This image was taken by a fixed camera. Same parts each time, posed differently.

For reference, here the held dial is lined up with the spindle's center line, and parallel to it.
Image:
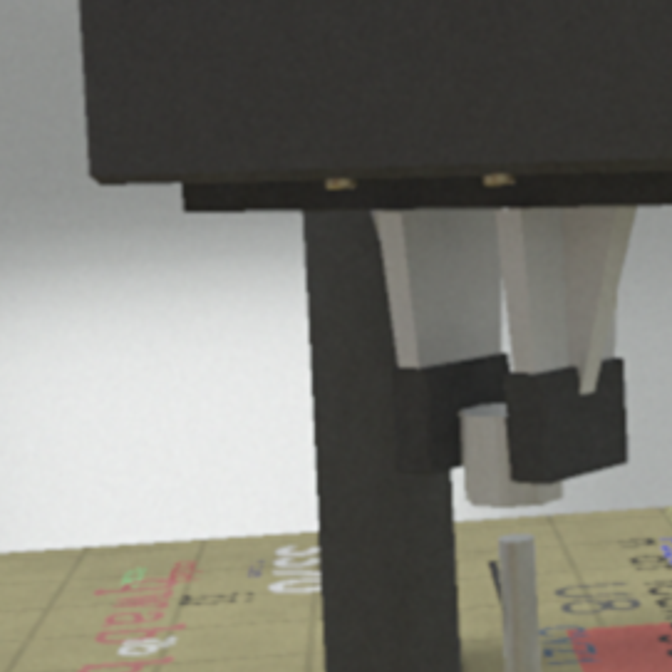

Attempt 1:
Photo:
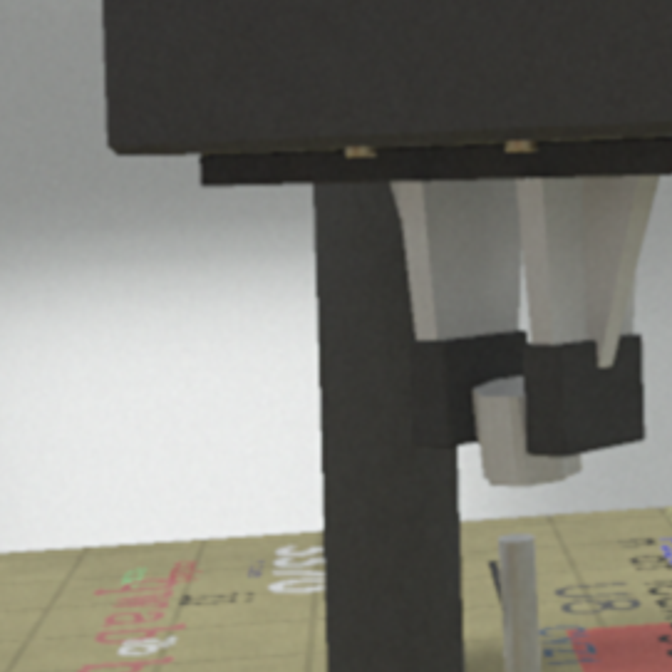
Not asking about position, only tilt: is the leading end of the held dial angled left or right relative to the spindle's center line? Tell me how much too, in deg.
4 degrees right

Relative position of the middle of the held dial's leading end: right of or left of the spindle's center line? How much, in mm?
3.3 mm right

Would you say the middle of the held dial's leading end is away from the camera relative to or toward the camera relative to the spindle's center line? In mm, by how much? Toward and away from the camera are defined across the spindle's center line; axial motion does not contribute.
2.6 mm toward

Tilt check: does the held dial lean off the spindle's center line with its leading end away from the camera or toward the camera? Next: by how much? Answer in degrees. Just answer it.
4 degrees away
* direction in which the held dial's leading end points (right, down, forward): [0.10, 0.99, 0.12]

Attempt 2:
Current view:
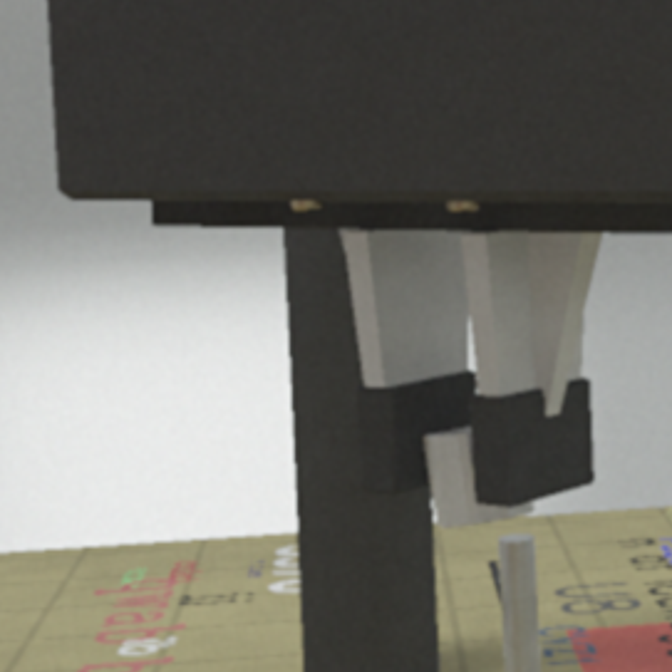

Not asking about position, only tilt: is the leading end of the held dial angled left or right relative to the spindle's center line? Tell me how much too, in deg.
6 degrees right

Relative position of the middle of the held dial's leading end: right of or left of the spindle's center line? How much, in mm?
4.9 mm left

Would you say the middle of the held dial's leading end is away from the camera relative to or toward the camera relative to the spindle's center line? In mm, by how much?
0.5 mm away

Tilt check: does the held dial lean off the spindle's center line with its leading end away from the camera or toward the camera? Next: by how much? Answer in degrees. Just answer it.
5 degrees toward
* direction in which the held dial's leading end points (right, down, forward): [0.15, 0.99, -0.04]

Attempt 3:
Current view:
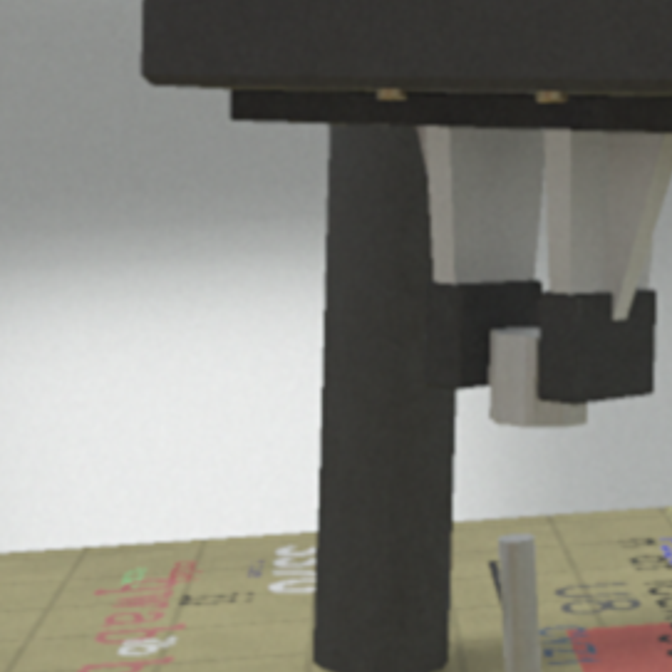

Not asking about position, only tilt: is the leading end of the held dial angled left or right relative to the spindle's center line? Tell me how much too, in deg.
5 degrees left

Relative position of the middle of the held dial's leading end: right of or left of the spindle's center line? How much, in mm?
4.6 mm right

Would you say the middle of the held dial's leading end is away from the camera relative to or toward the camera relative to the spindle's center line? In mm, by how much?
4.3 mm away

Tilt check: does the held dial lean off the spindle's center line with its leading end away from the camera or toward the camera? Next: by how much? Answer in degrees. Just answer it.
0 degrees
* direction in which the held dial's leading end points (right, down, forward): [-0.03, 1.00, 0.04]

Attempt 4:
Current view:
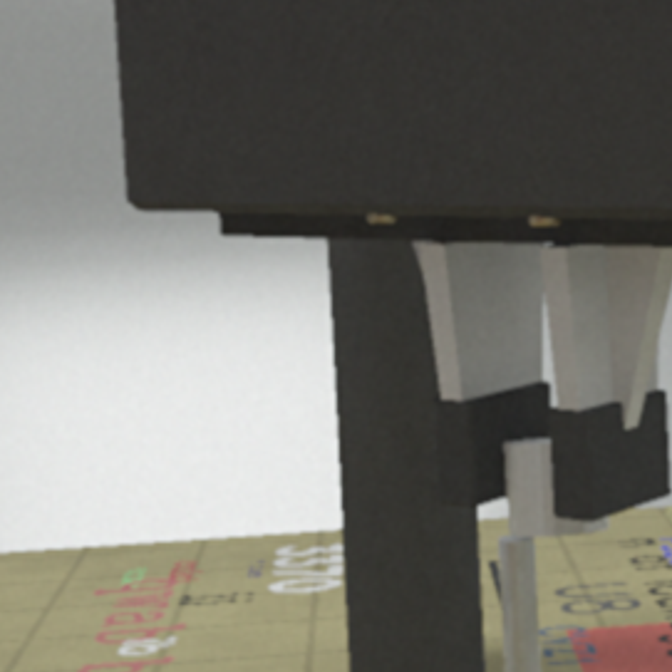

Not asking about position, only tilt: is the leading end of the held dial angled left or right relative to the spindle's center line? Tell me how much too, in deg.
0 degrees

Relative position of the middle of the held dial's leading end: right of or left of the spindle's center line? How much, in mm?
7.3 mm right

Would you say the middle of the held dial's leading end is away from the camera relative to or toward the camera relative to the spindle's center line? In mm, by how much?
1.7 mm toward

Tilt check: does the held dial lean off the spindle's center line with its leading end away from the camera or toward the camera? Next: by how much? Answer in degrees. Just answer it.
6 degrees toward
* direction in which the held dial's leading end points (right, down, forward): [0.05, 1.00, -0.05]

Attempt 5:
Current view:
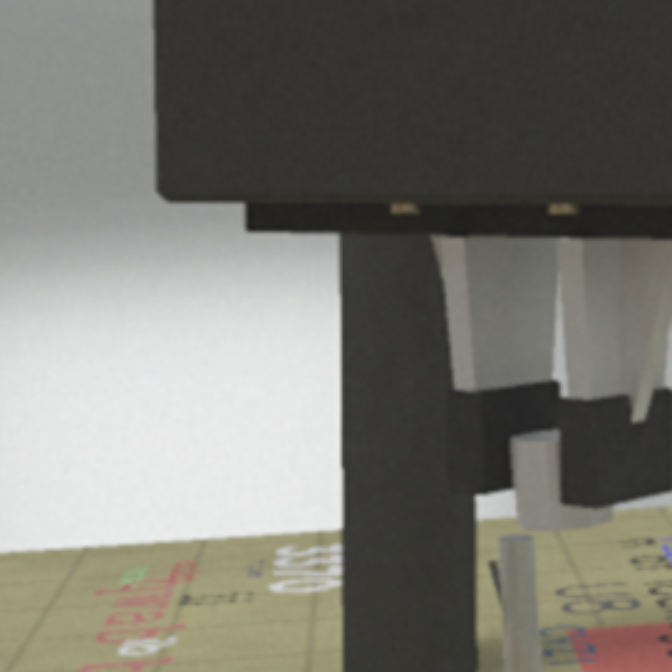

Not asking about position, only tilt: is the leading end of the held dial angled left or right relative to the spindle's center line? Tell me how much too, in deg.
2 degrees right

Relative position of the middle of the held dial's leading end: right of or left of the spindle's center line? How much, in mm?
8.6 mm right

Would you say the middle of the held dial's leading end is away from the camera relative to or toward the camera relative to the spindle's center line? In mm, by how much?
7.8 mm away

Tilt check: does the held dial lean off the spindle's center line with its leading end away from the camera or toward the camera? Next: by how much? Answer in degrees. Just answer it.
2 degrees toward
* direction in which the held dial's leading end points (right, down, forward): [0.08, 1.00, 0.01]

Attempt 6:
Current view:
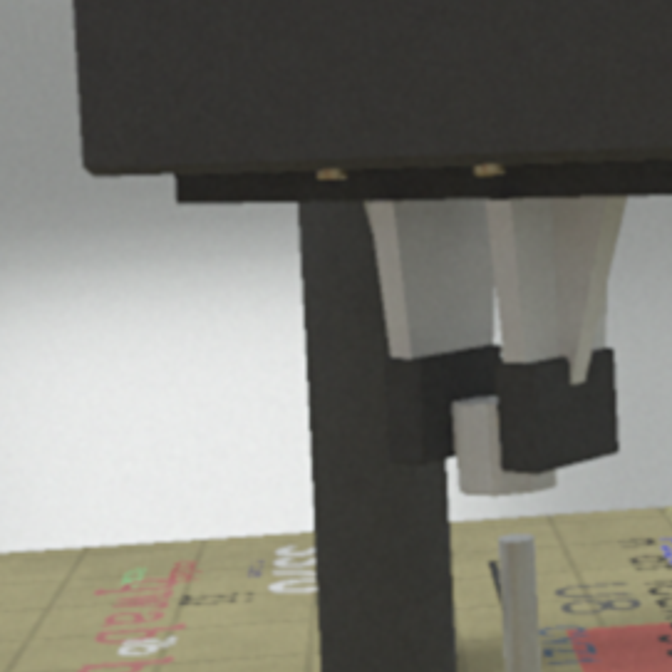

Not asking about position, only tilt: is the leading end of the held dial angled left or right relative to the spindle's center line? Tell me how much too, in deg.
1 degree right

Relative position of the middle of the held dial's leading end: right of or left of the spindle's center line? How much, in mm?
1.0 mm left

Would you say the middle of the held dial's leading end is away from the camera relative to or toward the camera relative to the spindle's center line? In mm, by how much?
0.9 mm away

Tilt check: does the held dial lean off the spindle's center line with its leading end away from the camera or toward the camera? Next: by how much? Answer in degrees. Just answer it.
3 degrees toward
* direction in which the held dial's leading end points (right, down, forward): [0.07, 1.00, 0.00]

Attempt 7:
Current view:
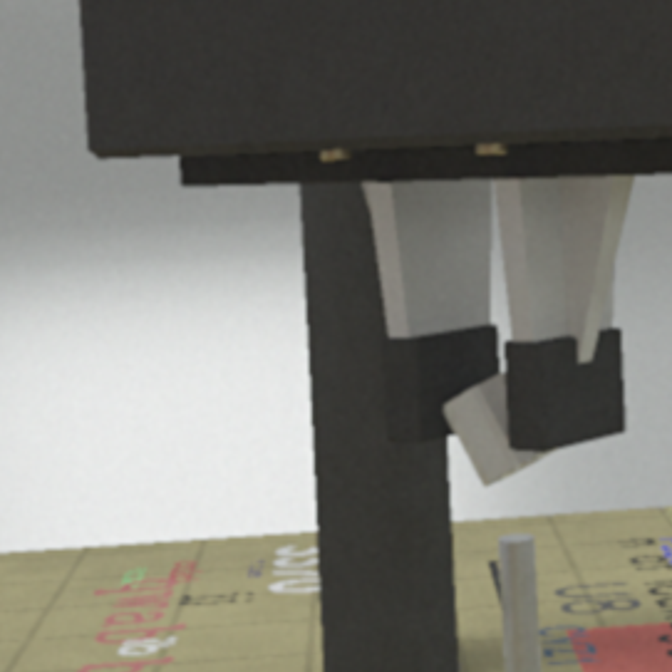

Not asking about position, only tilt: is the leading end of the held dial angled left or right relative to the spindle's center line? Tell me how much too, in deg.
25 degrees right

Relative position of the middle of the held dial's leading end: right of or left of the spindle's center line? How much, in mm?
2.5 mm right

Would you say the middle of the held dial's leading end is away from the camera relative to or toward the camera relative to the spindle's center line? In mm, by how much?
2.7 mm away

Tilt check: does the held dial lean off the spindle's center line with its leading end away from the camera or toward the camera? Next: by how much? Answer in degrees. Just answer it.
12 degrees toward
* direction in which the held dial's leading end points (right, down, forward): [0.47, 0.87, -0.13]
